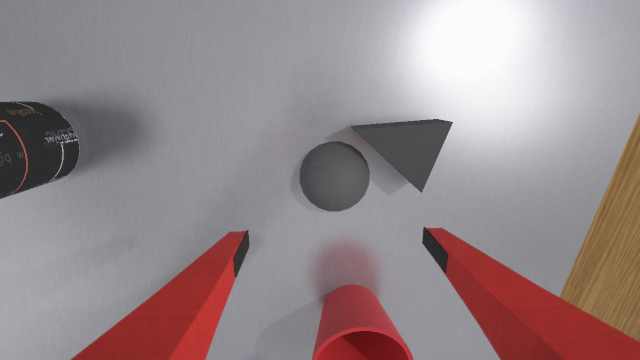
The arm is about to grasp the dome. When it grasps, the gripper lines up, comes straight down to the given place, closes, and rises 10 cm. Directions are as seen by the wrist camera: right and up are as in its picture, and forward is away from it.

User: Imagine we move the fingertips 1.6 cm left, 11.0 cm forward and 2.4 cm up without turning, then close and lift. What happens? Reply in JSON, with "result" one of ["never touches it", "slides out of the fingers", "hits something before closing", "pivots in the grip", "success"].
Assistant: {"result": "hits something before closing"}
